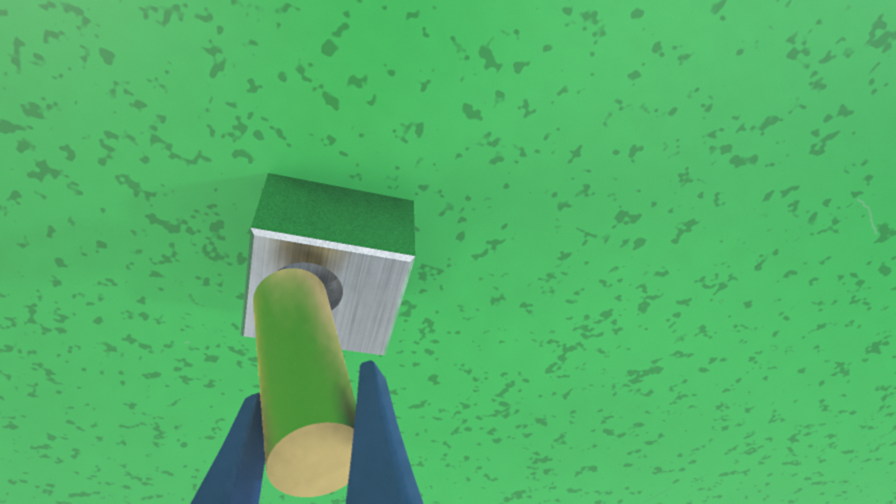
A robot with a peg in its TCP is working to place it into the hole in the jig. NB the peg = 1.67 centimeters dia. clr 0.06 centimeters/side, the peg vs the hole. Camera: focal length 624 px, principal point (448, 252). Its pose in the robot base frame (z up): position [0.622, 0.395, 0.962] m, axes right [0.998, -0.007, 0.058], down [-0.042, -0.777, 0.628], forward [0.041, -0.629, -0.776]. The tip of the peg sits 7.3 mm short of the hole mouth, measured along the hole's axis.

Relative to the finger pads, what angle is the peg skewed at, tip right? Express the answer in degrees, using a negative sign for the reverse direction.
-16

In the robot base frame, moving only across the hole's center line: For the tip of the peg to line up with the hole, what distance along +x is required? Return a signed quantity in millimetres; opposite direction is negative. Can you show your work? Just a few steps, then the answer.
Move right ≈ 3.3 mm, along [0.96, -0.28, 0.00]
Move farther from the camera ≈ 3.1 mm, along [-0.28, -0.96, 0.00]
x: 3.3 × 0.96 + 3.1 × -0.28 = 2.3 mm
Final answer: 2.3

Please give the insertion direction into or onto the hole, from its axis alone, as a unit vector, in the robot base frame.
[0.00, 0.00, -1.00]

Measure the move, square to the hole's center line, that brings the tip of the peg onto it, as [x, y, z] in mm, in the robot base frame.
[2.2, -3.9, 0.0]

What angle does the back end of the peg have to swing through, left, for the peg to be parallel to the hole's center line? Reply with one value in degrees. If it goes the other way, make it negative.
11

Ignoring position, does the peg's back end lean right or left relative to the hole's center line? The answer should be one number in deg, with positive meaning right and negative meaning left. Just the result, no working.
11

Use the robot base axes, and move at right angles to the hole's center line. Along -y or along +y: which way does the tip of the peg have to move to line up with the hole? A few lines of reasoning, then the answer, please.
Move right ≈ 3.3 mm, along [0.96, -0.28, 0.00]
Move farther from the camera ≈ 3.1 mm, along [-0.28, -0.96, 0.00]
y: 3.3 × -0.28 + 3.1 × -0.96 = -3.9 mm
Final answer: -y

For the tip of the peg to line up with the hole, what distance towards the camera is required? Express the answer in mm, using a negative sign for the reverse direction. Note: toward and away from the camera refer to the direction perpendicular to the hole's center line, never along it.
-3.1

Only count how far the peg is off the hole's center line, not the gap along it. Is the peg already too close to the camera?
Yes

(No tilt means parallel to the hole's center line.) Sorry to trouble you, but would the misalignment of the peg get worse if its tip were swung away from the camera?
Yes

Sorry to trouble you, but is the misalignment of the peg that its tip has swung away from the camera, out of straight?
Yes

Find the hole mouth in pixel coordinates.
(306, 290)

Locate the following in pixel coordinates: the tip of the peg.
(290, 299)

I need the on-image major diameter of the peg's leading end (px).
74 px

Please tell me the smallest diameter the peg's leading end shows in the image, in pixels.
60 px

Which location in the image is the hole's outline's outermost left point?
(269, 284)

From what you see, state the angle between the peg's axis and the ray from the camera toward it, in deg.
33°

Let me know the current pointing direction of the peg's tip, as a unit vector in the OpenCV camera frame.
[-0.30, -0.47, 0.83]

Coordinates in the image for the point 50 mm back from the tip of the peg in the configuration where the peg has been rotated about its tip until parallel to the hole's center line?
(249, 500)

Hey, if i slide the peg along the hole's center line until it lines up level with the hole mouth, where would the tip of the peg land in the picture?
(294, 278)
